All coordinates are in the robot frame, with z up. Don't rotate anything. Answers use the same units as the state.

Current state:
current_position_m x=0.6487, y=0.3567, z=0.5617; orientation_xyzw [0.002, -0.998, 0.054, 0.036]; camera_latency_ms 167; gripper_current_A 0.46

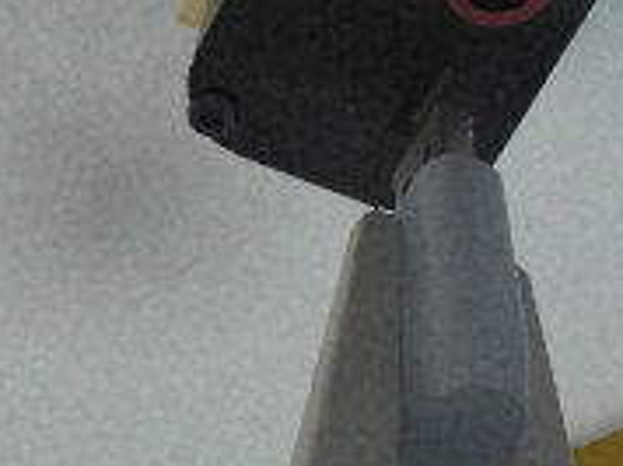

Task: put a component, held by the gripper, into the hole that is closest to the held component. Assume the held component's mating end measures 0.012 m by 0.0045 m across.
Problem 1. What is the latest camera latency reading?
167 ms
